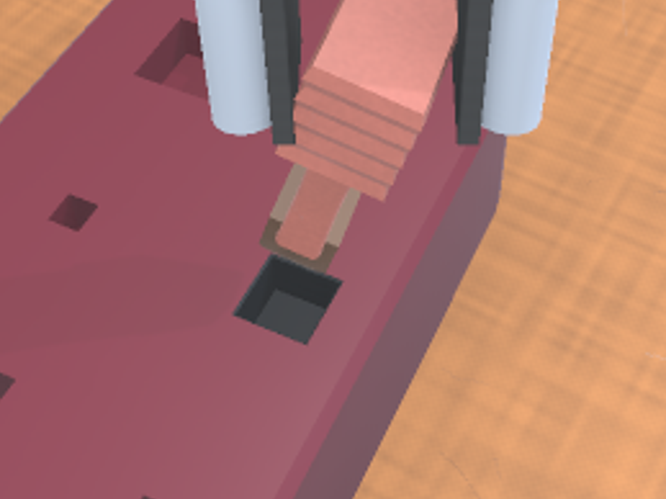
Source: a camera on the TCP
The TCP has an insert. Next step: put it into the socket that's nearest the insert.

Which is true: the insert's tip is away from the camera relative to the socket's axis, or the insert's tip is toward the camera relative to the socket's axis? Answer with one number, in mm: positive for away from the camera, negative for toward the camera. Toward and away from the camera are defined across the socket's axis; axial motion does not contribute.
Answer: +3
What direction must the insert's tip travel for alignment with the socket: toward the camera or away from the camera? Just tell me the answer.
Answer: toward
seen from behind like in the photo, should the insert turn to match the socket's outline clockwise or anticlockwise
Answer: clockwise
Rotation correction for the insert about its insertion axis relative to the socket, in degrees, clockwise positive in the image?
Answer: +7
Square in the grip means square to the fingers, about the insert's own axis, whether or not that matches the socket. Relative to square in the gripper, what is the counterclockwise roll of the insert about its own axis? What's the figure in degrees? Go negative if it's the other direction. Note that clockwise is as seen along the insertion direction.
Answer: -19
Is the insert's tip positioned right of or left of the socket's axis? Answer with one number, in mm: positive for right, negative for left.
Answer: +2
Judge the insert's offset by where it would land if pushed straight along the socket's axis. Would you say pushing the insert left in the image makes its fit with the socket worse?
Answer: No
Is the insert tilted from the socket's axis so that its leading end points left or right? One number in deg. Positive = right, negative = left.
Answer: -14
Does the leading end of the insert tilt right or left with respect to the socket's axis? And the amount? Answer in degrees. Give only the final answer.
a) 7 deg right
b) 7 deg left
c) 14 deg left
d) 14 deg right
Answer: c
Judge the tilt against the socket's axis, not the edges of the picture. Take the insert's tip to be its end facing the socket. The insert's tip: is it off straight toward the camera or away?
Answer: Away, by 10°.
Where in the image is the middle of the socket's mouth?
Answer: (288, 297)
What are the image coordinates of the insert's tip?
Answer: (297, 245)
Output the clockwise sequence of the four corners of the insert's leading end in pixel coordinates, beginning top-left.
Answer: (287, 221), (322, 237), (309, 268), (273, 252)
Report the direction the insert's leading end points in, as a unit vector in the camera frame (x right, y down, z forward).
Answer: [-0.24, 0.55, 0.80]
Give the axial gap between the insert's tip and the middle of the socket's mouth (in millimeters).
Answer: 7 mm
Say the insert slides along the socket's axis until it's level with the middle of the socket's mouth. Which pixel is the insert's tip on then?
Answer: (300, 279)
